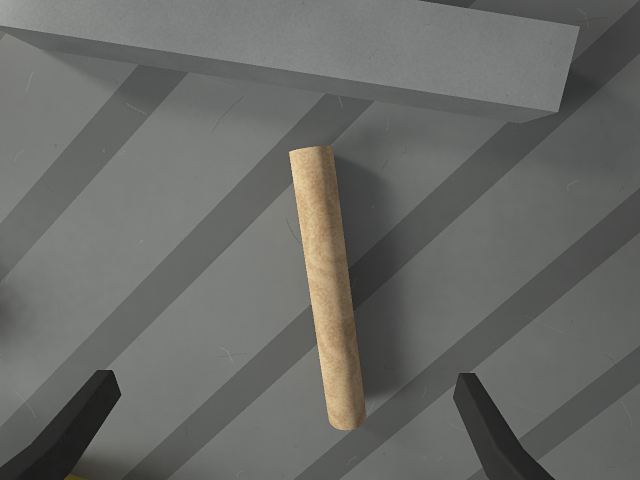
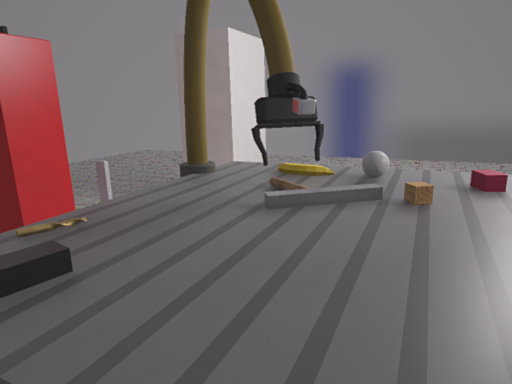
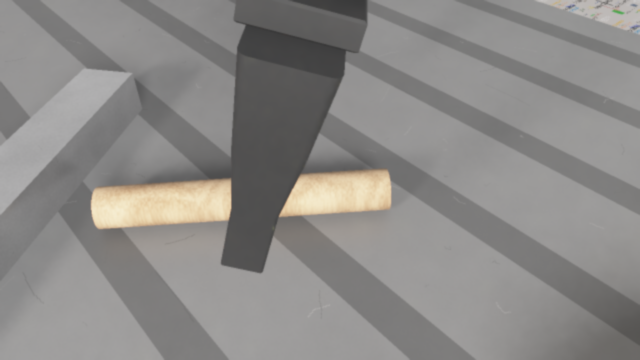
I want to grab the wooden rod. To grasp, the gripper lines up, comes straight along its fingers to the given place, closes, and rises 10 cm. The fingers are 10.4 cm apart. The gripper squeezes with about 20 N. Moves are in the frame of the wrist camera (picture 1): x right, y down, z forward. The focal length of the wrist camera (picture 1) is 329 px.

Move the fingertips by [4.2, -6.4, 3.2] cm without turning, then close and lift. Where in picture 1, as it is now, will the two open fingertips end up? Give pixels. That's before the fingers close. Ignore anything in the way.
[270, 190] and [527, 192]

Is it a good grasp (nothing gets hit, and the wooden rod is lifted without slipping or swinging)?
Yes.

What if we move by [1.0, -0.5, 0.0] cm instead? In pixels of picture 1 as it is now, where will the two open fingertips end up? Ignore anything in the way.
[148, 366] and [486, 368]

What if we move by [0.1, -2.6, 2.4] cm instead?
[157, 286] and [431, 288]
